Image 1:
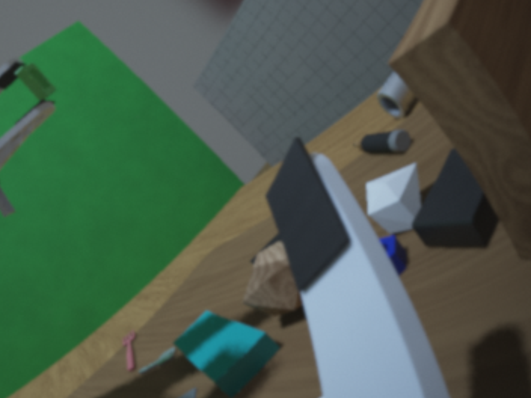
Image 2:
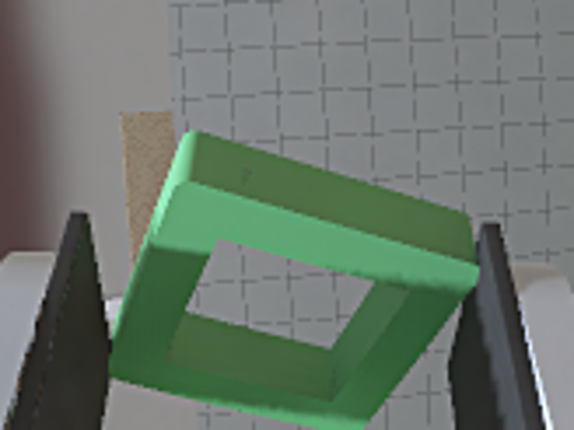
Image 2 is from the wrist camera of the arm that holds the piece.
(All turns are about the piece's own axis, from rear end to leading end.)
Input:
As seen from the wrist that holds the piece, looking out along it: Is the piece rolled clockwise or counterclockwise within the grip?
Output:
clockwise

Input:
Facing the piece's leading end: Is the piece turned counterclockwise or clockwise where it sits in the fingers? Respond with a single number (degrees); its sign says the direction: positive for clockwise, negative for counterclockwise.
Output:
-20

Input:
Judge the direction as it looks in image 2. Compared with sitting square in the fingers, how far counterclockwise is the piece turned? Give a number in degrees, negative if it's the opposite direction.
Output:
-20

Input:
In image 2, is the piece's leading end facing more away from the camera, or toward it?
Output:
away

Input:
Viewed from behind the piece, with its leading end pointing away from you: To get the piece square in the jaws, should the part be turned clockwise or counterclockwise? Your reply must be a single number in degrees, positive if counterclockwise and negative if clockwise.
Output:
20
